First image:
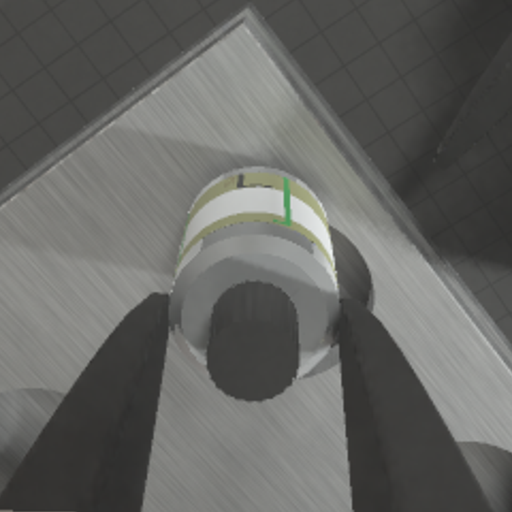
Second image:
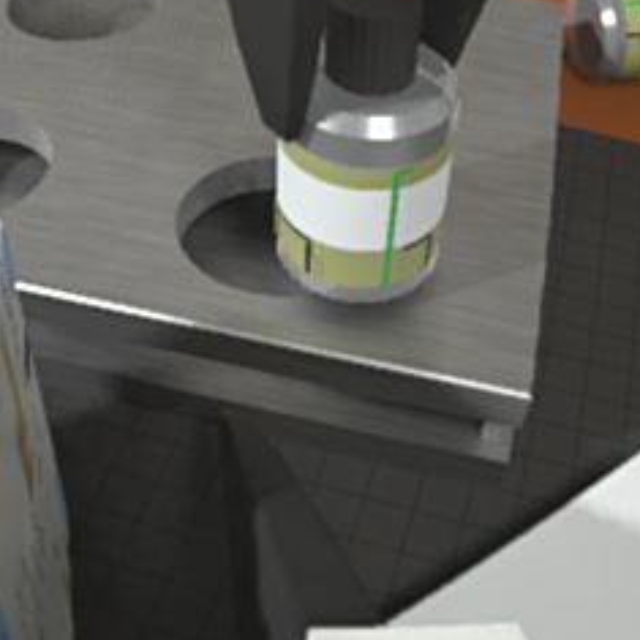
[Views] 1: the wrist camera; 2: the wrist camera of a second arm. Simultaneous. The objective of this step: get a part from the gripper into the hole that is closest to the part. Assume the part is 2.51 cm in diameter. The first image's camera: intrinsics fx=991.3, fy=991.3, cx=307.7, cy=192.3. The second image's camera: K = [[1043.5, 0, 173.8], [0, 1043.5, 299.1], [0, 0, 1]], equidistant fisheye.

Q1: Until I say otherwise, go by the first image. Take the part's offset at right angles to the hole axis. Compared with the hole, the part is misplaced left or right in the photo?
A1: Left
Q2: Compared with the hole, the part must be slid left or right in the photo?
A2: Right
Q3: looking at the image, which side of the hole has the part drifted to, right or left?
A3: left
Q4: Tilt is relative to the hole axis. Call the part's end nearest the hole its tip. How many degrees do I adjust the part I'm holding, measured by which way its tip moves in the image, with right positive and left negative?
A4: 2°
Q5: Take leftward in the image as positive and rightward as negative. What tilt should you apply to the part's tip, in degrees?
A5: -2°
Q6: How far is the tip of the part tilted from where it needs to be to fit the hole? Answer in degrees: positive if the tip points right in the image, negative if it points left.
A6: -2°
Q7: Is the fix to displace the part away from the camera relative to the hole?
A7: Yes
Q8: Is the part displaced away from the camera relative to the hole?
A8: No
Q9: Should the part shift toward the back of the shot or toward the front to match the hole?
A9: Toward the back
